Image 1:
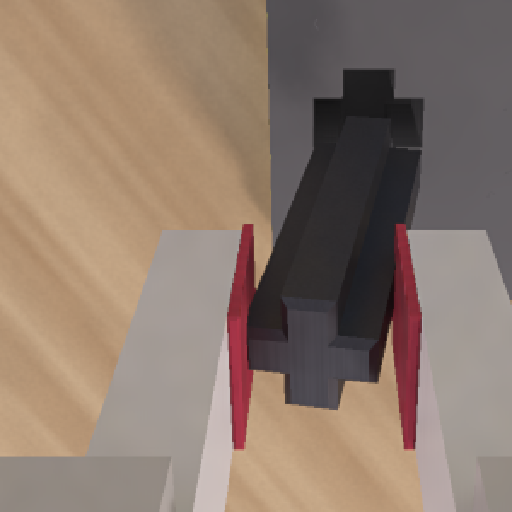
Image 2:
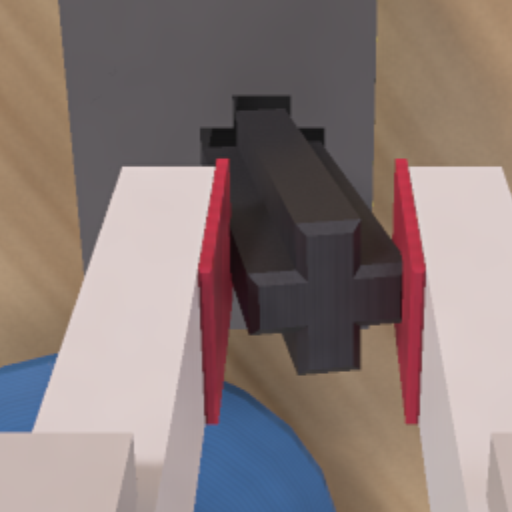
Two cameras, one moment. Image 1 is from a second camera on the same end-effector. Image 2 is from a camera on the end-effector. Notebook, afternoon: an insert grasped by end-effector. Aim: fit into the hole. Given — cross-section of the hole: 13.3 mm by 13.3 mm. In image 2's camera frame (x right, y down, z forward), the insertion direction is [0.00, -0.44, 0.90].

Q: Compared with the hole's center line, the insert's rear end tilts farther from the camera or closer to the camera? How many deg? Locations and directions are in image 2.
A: closer, 9 deg
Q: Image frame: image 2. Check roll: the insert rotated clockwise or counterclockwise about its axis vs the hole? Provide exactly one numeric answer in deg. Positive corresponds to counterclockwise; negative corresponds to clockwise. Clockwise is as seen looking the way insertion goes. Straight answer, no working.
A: 0
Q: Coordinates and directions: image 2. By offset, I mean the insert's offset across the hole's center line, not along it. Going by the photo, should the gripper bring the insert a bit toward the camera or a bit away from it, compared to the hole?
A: A bit away from the camera, 2.1 mm.
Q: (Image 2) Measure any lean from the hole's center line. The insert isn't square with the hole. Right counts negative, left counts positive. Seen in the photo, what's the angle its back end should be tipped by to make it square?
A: 9°
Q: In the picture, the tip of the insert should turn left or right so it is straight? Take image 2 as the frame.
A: right
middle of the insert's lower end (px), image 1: (369,162)
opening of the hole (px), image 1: (368,123)
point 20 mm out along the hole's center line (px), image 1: (375,183)
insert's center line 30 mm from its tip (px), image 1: (322,315)
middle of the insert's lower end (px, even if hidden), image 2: (260,166)
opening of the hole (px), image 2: (262,154)
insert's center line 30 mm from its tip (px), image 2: (314,270)
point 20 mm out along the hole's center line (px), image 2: (255,240)
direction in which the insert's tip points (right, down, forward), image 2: [-0.18, -0.31, 0.93]
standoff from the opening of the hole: 7.9 mm
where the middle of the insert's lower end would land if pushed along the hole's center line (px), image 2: (263,135)
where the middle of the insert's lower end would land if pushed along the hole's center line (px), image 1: (366,139)
